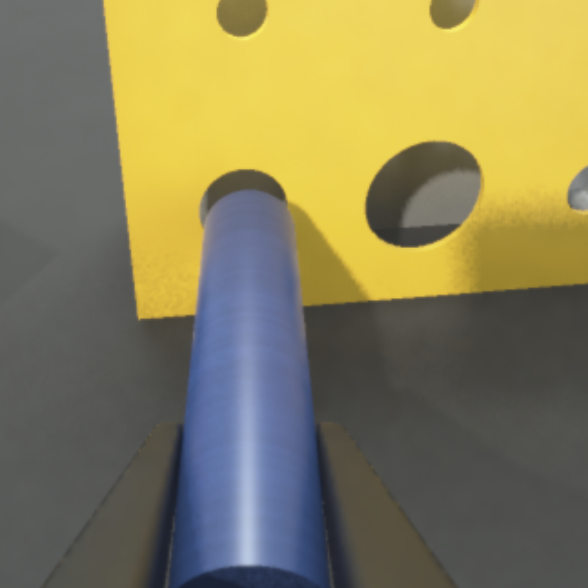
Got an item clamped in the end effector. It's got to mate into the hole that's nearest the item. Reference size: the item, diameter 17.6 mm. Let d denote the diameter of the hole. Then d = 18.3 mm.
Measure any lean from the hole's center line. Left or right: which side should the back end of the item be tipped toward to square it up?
Right
